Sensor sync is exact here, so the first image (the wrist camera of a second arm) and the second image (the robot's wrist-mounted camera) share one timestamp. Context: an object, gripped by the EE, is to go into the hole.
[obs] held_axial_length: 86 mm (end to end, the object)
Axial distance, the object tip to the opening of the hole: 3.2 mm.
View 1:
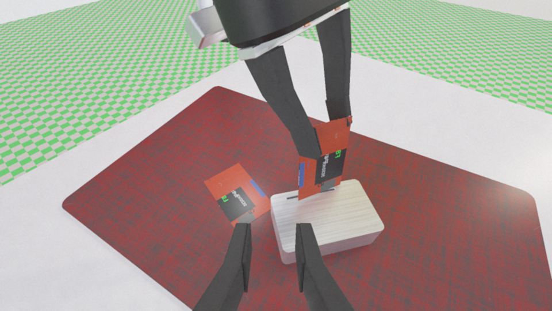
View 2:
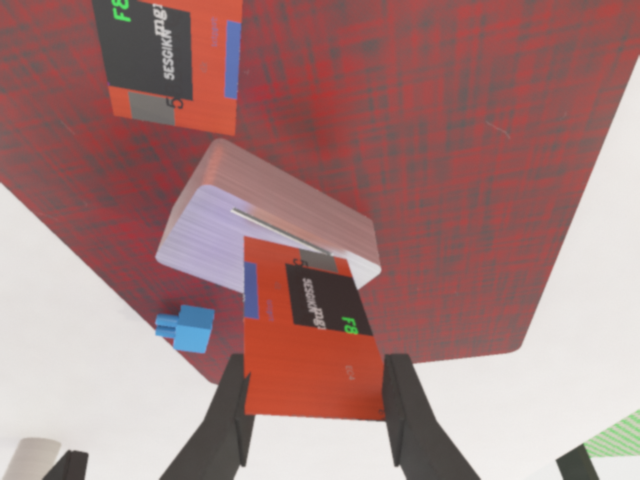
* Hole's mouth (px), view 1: (311, 193)
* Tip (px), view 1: (319, 192)
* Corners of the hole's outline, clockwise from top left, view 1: (286, 197), (334, 188), (334, 189), (287, 199)
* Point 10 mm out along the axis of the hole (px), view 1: (312, 188)
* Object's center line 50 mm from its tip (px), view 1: (323, 155)
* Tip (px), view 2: (297, 248)
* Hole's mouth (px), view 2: (285, 233)
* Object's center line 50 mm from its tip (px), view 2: (312, 327)
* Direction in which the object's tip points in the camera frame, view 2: [-0.16, -0.60, 0.79]
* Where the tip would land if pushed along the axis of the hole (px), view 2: (297, 243)
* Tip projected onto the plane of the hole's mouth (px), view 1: (319, 193)
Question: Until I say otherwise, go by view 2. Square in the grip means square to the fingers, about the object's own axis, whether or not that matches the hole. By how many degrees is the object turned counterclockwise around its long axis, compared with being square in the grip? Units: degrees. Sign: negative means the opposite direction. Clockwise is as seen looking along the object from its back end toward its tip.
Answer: -23.0
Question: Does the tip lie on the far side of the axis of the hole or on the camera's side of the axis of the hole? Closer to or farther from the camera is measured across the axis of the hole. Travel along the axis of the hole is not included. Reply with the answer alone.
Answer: Far side
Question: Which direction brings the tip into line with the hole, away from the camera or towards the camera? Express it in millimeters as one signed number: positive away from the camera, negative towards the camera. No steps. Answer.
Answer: -7
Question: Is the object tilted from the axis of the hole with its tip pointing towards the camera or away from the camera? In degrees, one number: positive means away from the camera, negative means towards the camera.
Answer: 10.5
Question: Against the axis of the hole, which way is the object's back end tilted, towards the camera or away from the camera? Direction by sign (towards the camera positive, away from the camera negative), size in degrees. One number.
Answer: 10.5
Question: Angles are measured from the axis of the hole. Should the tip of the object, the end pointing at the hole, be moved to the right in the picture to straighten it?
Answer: Yes
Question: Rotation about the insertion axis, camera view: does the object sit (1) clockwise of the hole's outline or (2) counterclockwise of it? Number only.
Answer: 2
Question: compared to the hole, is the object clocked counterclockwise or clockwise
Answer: counterclockwise
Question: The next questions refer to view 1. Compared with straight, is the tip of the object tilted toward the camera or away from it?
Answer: The tip is tilted 11.2° toward the camera.
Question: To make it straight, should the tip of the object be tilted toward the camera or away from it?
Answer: The tip should be tilted 11.2° away from the camera.
